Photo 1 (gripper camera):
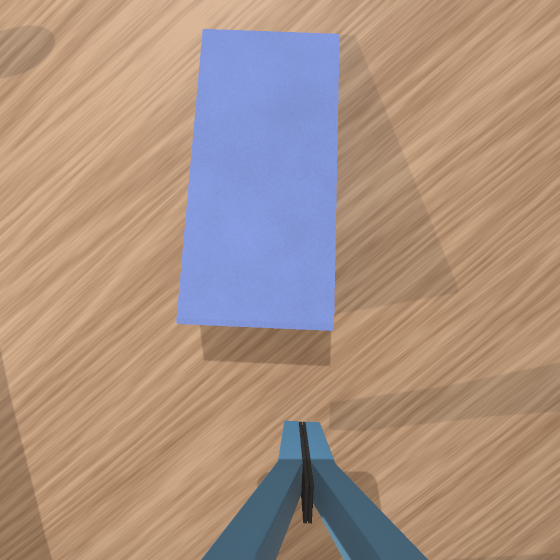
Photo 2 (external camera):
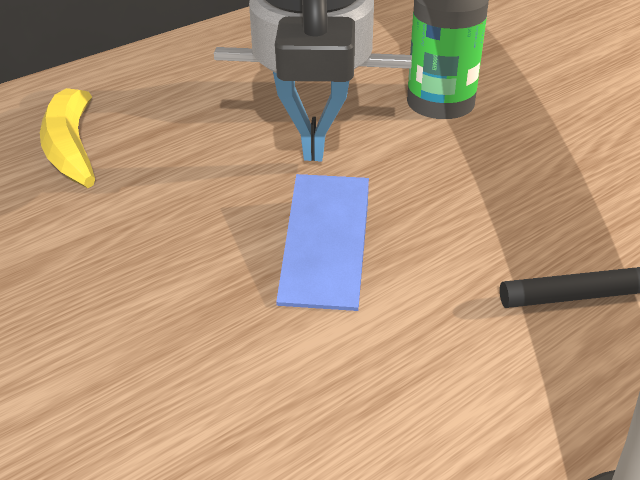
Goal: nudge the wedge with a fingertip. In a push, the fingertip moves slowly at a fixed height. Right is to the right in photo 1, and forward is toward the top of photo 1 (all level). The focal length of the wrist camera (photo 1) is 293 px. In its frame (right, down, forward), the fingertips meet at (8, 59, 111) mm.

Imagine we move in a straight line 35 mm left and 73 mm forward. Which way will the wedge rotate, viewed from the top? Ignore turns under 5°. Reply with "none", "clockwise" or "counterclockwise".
clockwise

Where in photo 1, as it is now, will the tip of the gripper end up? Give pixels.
(204, 240)

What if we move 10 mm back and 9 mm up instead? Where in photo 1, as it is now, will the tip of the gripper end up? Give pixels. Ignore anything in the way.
(302, 478)

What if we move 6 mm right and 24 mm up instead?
(326, 483)

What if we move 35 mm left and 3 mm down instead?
(211, 431)
